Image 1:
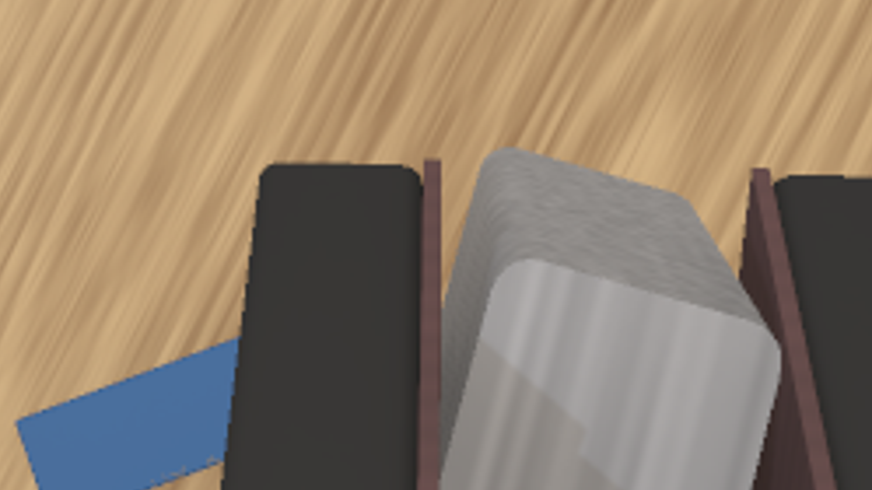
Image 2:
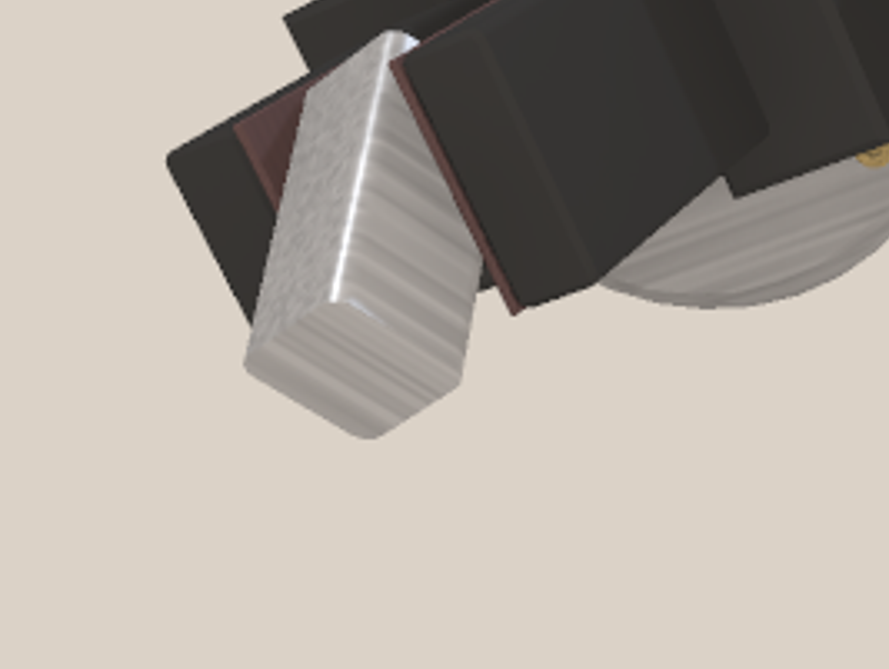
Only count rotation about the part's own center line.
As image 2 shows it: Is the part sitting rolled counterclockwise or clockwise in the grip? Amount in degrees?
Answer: Counterclockwise, 14.2°
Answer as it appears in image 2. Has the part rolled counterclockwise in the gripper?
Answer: Yes
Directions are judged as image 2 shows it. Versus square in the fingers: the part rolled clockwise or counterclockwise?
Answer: Counterclockwise
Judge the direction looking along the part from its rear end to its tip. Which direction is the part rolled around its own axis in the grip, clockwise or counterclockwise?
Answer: Clockwise
